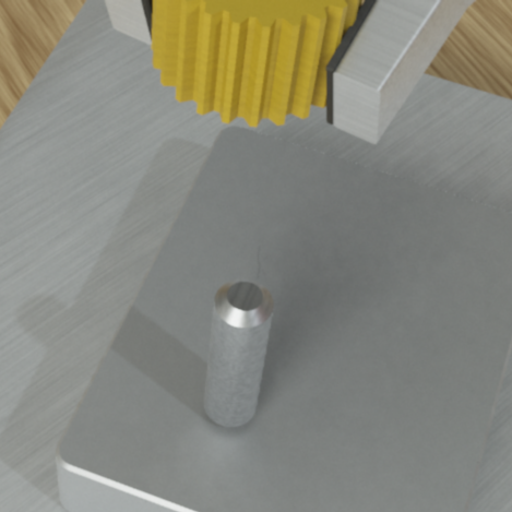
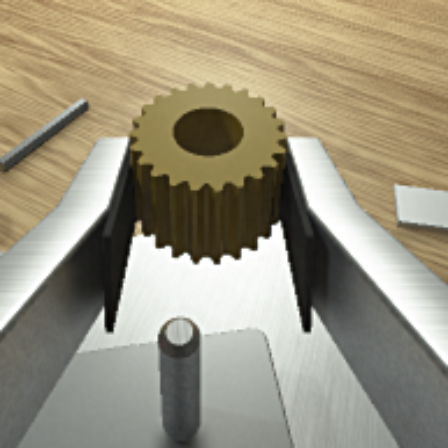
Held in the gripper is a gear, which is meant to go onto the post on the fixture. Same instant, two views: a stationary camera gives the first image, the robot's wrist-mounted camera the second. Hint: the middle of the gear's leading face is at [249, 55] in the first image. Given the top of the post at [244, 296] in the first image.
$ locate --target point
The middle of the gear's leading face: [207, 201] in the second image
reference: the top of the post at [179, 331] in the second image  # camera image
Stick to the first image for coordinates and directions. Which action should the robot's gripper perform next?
Shift the gear 4 mm right and 7 mm to the near side. Then slide it straight on.
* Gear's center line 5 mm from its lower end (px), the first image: [253, 28]
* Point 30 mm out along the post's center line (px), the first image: [261, 178]
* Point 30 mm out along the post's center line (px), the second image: [177, 240]
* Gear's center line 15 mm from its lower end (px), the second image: [208, 140]
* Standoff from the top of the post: 47 mm
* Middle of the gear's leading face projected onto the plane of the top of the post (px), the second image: [206, 354]
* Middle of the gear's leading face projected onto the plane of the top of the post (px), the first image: [227, 258]
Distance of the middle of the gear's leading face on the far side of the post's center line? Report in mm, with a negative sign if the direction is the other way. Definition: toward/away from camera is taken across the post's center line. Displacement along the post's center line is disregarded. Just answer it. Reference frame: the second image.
-6
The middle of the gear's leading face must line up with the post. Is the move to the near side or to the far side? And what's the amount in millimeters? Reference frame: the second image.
Far side, 6 mm
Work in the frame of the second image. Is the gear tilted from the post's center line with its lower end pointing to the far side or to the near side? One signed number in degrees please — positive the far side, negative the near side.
1
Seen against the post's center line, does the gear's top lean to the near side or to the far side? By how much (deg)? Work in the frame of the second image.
Near side, 1°
